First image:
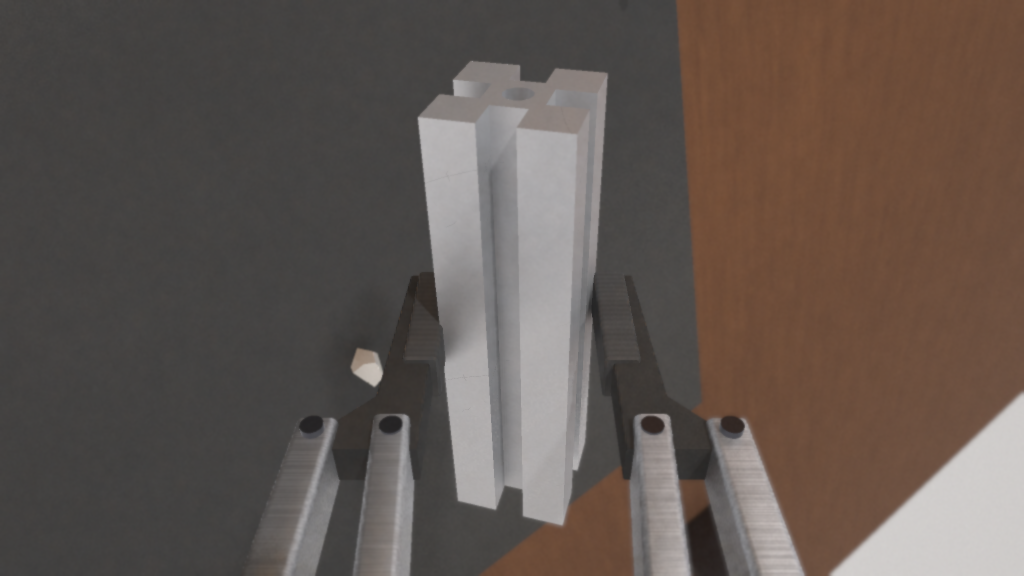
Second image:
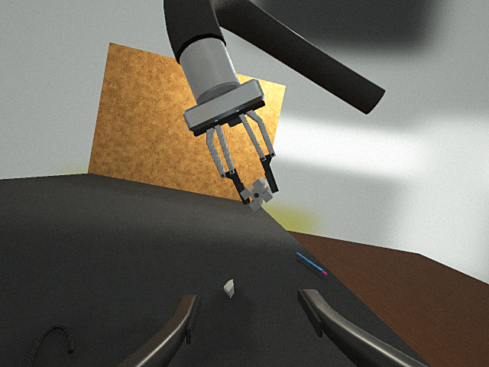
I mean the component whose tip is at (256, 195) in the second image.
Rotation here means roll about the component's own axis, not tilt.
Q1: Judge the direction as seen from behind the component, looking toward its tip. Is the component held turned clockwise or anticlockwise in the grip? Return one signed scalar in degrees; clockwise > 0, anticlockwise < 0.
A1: +16

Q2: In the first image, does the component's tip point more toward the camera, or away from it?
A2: away

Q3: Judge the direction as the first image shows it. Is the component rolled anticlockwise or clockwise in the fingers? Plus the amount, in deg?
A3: clockwise, 16 degrees

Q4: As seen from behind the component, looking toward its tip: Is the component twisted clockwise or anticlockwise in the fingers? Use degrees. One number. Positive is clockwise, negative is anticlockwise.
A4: +16
